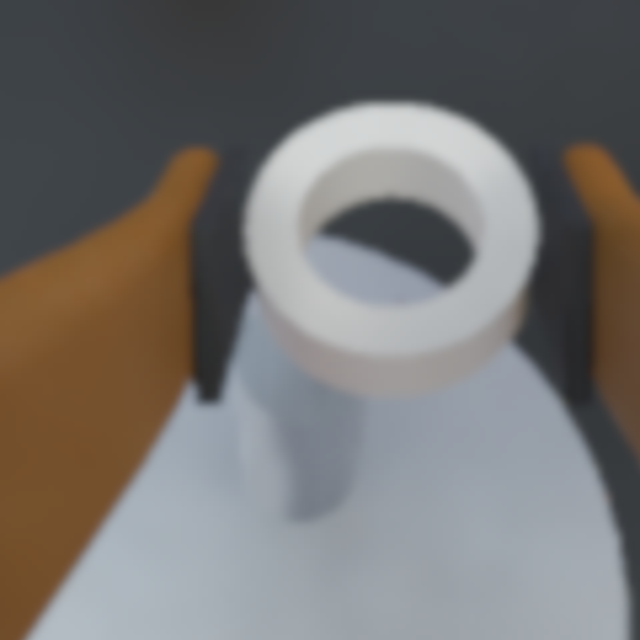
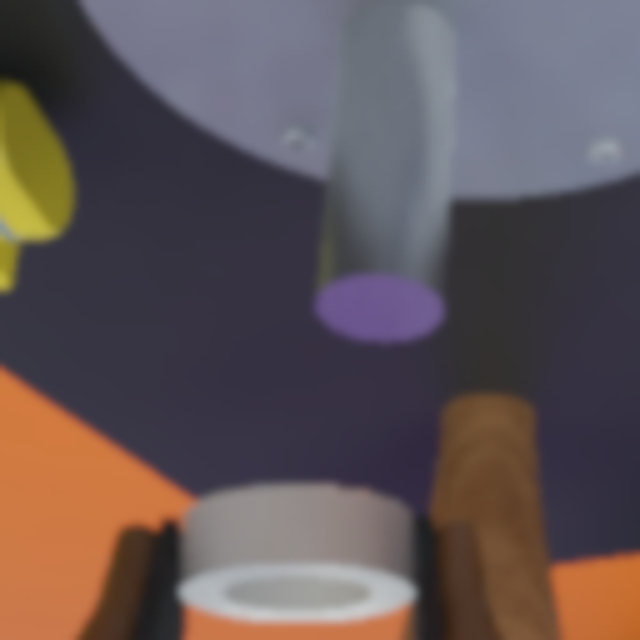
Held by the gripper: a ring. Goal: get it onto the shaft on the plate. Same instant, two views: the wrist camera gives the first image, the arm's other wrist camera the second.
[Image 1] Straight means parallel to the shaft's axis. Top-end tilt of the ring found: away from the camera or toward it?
The top end is tilted 6° away from the camera.

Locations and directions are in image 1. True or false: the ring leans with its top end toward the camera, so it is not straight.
False

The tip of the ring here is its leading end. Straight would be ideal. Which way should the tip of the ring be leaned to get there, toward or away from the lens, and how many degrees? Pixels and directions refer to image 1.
Away from the lens, 6°

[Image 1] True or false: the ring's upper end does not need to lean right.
false

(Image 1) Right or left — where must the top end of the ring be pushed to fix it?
It must be pushed to the right.

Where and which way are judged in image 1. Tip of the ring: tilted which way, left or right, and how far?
4° to the right

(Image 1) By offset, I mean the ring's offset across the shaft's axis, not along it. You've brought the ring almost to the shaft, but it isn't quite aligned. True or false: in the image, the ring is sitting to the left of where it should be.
False

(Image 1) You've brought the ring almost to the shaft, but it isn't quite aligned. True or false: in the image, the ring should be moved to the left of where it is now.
True

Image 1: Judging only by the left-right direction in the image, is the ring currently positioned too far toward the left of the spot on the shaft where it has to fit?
No

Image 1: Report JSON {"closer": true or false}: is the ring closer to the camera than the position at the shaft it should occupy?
{"closer": true}

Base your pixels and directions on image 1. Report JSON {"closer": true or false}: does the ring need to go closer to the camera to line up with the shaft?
{"closer": false}

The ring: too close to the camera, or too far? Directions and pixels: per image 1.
Too close
